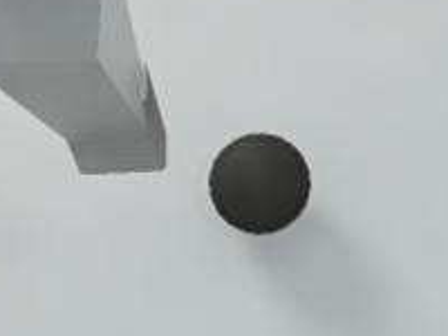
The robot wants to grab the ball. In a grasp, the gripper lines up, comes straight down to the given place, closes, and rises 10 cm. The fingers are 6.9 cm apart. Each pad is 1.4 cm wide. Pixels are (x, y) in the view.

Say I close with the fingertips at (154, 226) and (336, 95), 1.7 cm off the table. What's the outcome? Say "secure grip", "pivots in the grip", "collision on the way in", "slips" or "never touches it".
secure grip
